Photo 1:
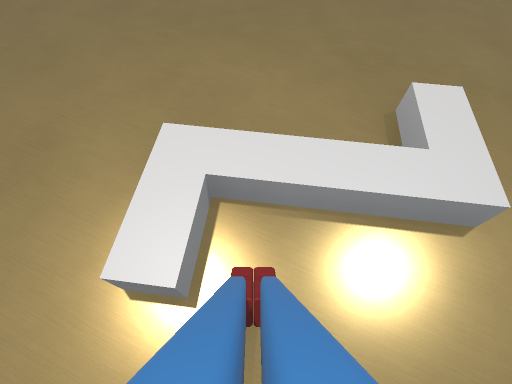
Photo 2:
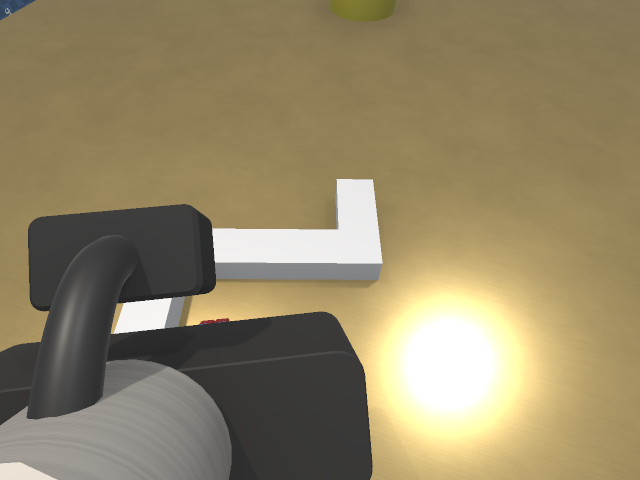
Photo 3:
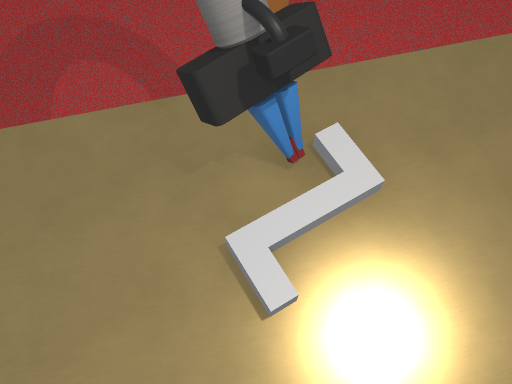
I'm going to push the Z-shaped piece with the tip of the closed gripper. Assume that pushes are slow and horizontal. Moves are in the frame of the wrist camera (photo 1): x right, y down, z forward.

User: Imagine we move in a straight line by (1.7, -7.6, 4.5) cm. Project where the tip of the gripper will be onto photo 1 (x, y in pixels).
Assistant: (281, 126)

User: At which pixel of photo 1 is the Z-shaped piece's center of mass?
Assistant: (316, 173)

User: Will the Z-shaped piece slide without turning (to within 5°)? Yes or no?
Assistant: No

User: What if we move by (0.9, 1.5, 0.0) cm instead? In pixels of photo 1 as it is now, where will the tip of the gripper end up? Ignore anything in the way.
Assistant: (274, 314)

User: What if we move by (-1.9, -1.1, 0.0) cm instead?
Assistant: (208, 251)
